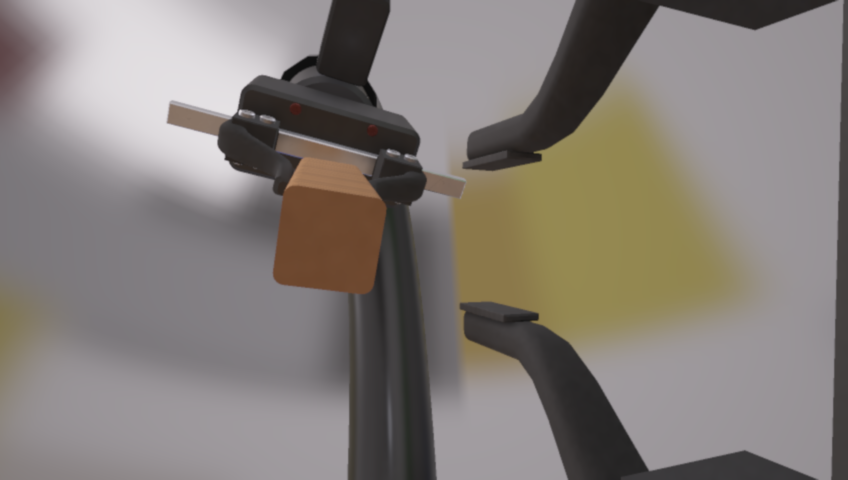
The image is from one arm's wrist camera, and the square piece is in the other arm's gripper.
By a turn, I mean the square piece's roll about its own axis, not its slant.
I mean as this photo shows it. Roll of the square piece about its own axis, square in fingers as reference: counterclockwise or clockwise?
Counterclockwise
